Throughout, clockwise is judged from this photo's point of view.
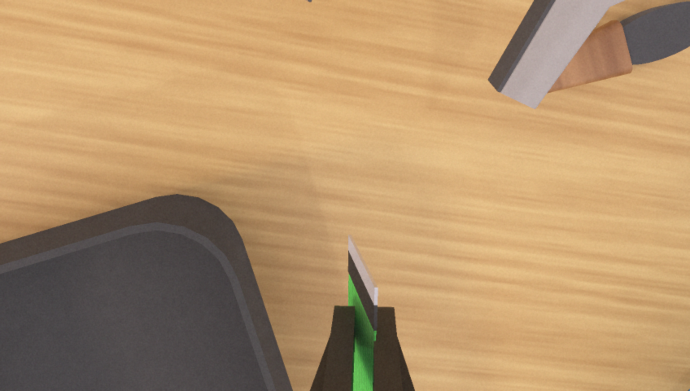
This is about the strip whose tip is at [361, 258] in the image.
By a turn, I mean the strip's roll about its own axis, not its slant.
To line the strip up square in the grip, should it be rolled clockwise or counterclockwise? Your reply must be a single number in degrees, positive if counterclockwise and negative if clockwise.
-13

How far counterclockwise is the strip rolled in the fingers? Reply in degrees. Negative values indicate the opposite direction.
13
